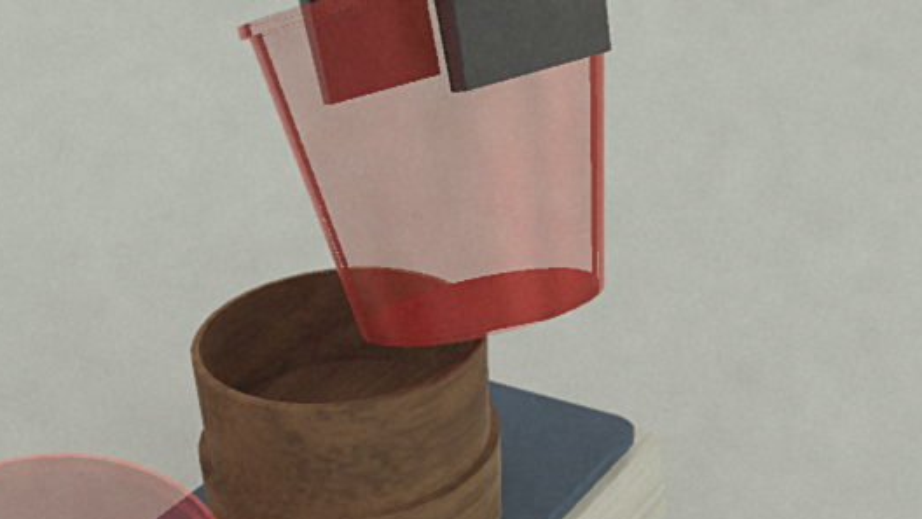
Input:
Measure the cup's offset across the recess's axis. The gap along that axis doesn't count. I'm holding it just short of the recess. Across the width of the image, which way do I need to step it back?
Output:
To the left.
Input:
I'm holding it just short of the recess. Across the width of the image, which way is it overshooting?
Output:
To the right.
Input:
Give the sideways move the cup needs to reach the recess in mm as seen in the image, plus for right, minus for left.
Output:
-25.9 mm
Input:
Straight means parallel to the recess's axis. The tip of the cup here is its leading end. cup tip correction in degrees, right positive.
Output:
-8
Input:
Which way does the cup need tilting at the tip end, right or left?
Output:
Left
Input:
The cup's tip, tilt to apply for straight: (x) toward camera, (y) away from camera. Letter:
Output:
y
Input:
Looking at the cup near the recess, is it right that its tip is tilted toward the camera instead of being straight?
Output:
Yes
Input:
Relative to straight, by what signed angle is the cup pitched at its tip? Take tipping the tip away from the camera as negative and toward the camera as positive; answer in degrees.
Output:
+14°
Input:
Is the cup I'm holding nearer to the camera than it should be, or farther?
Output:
It's nearer than it should be.
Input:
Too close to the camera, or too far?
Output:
Too close.
